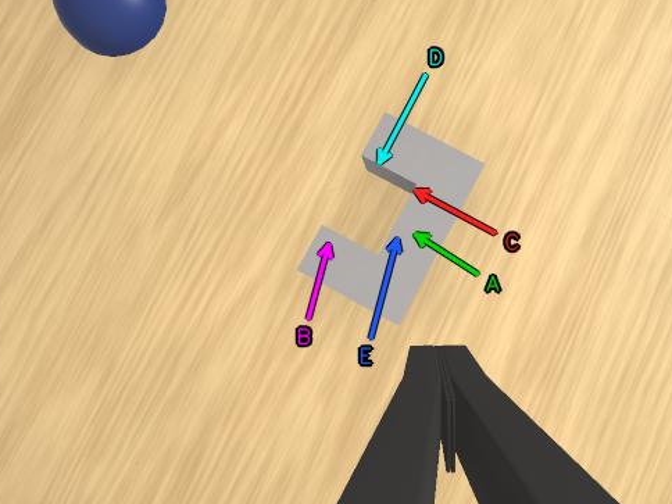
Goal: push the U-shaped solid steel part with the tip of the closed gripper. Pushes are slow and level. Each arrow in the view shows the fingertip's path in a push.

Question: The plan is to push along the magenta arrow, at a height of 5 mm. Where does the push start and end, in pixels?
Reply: From (308, 318) to (328, 245)

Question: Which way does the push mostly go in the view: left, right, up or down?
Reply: up

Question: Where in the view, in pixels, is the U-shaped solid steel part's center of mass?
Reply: (399, 224)

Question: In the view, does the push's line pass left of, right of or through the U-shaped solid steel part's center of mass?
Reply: Left of it

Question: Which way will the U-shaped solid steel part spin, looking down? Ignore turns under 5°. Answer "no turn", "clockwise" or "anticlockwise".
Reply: clockwise
